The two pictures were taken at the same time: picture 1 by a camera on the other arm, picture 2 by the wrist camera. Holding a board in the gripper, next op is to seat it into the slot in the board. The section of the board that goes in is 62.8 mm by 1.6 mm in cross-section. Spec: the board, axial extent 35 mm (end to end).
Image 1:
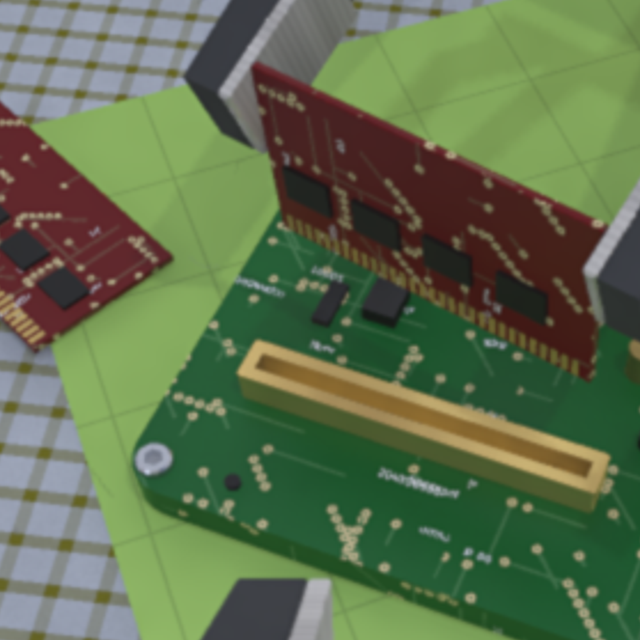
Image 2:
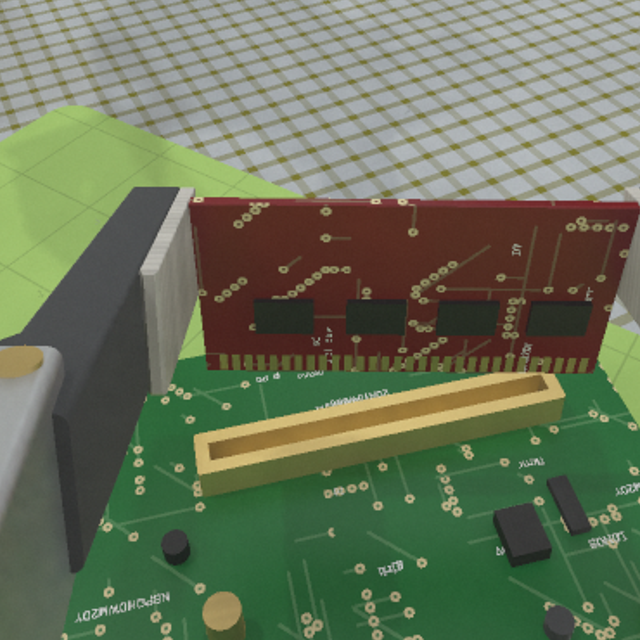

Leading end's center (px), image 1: [432, 299]
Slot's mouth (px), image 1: [420, 414]
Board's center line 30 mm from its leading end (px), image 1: [422, 166]
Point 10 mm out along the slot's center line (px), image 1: [419, 381]
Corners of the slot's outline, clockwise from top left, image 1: [262, 353], [593, 461], [586, 478], [253, 368]
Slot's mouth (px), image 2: [382, 415]
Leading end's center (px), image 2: [400, 368]
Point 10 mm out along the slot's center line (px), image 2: [382, 380]
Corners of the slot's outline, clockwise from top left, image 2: [207, 443], [541, 374], [549, 389], [210, 460]
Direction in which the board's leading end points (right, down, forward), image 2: [-0.01, 0.80, 0.59]
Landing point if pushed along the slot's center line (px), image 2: [397, 452]
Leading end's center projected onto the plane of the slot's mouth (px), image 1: [434, 378]
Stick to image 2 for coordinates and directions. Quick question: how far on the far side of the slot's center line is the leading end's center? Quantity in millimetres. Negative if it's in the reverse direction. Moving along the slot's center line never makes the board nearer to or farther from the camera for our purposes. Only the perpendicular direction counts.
-7.7
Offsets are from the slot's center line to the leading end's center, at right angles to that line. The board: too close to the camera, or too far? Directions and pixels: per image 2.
Too close
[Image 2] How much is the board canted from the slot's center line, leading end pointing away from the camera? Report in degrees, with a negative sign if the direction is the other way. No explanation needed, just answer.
-1
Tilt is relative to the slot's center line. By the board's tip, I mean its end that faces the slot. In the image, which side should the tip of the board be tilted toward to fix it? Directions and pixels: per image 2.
Right
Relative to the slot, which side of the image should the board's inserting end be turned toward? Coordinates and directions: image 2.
Right
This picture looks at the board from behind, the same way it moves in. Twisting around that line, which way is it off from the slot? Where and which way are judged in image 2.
Clockwise.
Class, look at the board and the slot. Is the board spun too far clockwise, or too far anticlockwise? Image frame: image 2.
clockwise
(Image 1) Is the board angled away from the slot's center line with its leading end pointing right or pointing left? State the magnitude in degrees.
Right, 2°
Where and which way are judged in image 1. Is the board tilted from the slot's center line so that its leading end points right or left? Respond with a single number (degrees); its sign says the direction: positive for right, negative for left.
2
